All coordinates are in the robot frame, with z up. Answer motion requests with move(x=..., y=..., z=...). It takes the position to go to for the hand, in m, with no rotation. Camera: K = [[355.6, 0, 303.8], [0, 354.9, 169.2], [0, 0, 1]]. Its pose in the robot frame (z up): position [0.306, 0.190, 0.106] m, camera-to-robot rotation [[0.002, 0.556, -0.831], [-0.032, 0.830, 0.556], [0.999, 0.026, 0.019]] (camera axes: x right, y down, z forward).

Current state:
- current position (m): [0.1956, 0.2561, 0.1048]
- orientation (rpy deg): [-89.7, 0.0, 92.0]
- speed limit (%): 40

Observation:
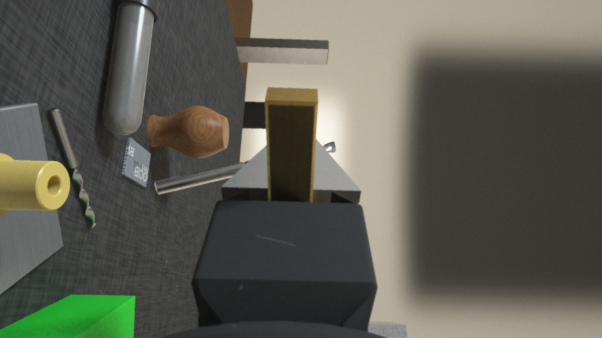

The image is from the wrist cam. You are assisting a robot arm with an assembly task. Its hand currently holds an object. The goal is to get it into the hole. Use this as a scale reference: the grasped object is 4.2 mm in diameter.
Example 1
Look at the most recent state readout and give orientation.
[-89.7, 0.0, 92.0]
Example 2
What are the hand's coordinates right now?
[0.1956, 0.2561, 0.1048]
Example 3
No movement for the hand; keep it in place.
move(x=0.1956, y=0.2561, z=0.1048)
